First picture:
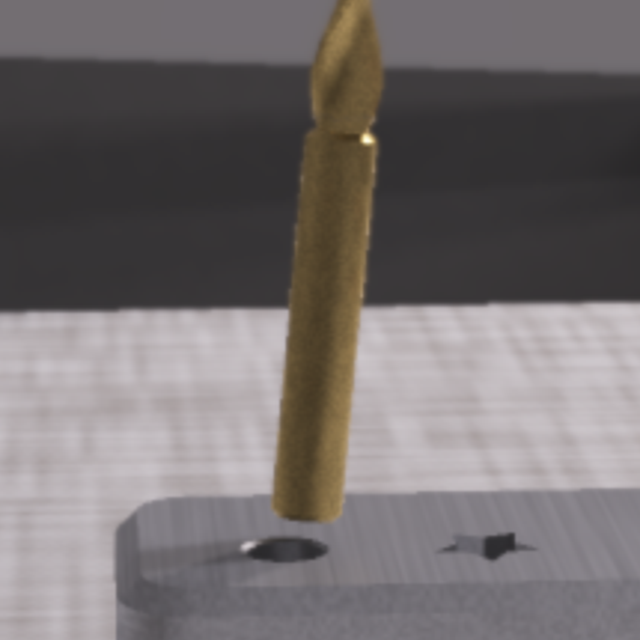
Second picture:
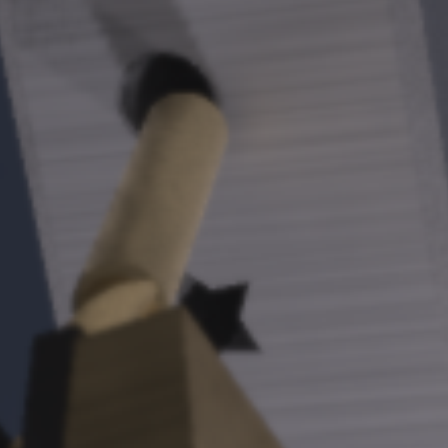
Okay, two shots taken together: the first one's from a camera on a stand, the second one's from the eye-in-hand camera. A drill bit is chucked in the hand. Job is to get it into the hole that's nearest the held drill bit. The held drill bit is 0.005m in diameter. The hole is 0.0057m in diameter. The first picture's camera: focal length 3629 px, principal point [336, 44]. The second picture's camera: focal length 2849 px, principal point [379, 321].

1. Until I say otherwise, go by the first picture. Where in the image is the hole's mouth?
[284, 549]

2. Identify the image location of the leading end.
[305, 518]

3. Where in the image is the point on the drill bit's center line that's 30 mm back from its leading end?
[345, 89]

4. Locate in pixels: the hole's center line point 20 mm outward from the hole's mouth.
[284, 266]

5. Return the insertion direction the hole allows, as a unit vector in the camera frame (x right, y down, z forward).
[0.00, 0.99, 0.14]

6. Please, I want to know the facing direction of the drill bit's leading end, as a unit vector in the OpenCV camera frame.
[-0.09, 1.00, 0.02]

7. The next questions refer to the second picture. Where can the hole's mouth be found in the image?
[165, 100]

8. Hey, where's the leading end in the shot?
[187, 130]

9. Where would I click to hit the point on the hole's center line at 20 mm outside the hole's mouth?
[66, 193]

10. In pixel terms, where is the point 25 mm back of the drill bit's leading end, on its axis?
[124, 295]

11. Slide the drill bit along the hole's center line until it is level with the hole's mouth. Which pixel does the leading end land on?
[194, 122]

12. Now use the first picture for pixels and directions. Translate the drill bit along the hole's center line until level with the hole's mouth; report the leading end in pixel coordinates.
[305, 542]

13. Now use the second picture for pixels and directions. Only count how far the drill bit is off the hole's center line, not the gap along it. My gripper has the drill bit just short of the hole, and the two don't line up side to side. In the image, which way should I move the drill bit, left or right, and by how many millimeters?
Left, 2 mm

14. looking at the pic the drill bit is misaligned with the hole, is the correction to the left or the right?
to the left

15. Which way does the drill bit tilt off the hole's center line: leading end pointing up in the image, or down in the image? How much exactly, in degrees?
up, 5°

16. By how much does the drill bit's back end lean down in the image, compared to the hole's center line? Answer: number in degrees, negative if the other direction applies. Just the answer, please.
5

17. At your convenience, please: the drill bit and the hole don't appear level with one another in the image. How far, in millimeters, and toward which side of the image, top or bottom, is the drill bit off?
Toward the bottom, 1 mm

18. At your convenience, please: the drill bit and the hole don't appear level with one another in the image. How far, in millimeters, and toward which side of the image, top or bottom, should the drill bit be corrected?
Toward the top, 1 mm

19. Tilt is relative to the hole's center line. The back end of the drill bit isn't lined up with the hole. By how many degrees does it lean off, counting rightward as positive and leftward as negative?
+7°

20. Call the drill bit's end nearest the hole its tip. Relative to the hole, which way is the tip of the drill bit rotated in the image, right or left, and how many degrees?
Left, 7 degrees

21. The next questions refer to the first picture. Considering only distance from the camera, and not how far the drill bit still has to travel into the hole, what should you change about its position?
Move it closer to the camera

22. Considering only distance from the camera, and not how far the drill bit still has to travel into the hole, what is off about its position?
It is too far from the camera
